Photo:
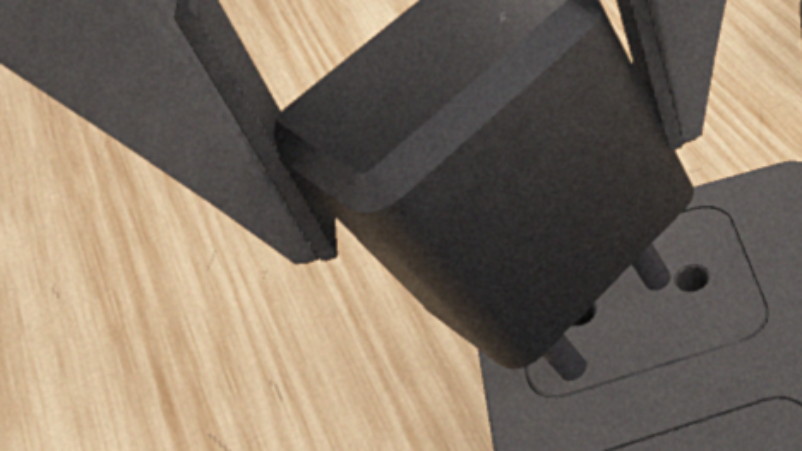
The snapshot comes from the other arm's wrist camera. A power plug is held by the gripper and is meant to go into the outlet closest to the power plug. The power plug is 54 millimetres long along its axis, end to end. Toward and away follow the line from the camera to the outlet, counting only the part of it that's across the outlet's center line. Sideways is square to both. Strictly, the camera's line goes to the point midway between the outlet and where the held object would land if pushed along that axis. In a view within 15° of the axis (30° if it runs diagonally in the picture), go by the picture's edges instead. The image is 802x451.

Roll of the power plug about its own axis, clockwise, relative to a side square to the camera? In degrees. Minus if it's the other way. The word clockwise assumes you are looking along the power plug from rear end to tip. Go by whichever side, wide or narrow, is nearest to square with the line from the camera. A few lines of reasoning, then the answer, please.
Across its tip, its midline runs from (565, 380) to (667, 272)
Square to the camera, that would run from (553, 368) to (679, 282)
So it's rolled about 16° counterclockwise
Answer: -16

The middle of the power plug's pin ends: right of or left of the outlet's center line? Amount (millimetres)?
4.2 mm left

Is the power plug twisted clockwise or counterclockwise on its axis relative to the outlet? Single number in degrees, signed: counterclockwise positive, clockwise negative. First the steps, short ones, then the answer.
Across its tip, its midline runs from (565, 380) to (667, 272)
Matched to the outlet, that would run from (548, 354) to (686, 295)
So it's rolled about 31° counterclockwise
Answer: 31

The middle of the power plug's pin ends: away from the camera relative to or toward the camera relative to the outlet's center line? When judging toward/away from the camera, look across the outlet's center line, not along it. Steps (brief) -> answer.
Tip at (617, 325), outlet at (635, 294)
Gap along the axis ≈ 3.9 mm
Pushed straight in, it lands at (623, 339)
Its miss has a component of 38.9 px toward the camera
Scale that way ≈ 4.78 px/mm
Offset = 38.9 / 4.78 = 8.1 mm
Answer: toward

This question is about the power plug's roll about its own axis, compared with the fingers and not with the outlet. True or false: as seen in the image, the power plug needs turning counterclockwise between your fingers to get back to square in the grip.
False

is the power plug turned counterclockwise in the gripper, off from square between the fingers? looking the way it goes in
yes

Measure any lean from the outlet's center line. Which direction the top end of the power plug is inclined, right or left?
It is inclined to the left.
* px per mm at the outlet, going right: 6.2
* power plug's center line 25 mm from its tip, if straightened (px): (576, 212)
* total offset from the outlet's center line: 9.1 mm
